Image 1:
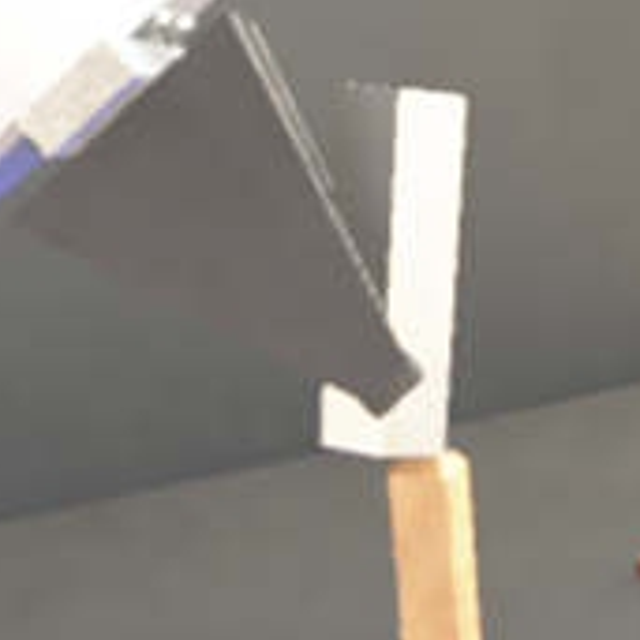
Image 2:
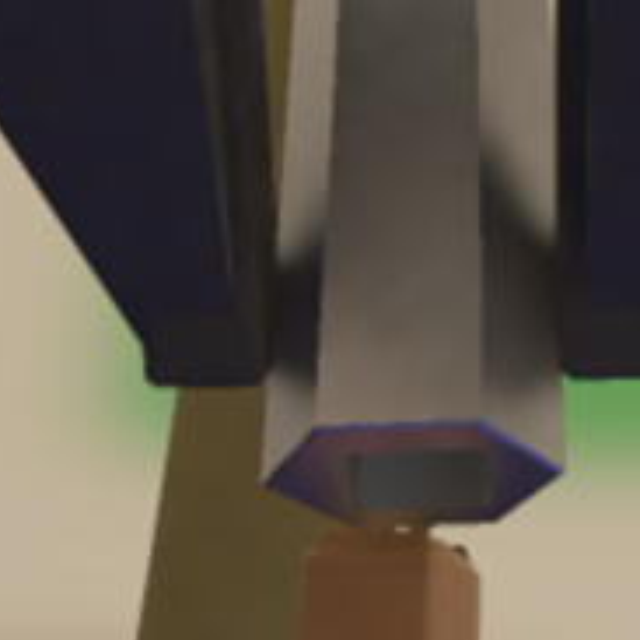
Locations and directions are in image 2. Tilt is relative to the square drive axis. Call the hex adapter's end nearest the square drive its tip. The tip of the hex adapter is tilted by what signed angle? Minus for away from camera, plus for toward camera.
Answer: +8.0°
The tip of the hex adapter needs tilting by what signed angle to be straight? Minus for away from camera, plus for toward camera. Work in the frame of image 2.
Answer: -8.0°
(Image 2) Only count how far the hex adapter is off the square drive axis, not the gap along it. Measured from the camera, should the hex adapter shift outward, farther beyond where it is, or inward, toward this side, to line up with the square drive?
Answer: Outward
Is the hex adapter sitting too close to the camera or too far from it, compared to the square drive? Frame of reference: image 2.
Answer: Too close
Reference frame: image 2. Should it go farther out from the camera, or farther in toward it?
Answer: Farther out from the camera, 6 mm.
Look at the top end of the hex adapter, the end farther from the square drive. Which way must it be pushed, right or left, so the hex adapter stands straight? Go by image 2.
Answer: Right
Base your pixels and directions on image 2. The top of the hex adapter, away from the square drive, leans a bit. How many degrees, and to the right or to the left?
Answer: 1.6° to the left
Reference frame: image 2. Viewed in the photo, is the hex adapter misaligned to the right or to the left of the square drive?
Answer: Right
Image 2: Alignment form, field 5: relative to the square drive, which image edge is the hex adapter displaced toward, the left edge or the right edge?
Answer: Right edge
